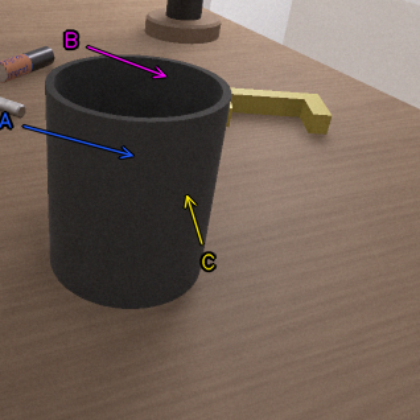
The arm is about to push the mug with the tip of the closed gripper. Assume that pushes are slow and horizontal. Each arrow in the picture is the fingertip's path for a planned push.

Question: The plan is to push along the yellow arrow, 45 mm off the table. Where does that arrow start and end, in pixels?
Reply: From (202, 243) to (187, 196)

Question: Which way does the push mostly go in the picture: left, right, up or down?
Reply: up

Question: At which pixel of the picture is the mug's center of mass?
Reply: (122, 183)

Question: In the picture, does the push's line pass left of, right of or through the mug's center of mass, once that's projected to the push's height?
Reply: Right of it

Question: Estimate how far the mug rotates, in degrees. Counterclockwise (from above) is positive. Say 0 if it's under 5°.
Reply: 24
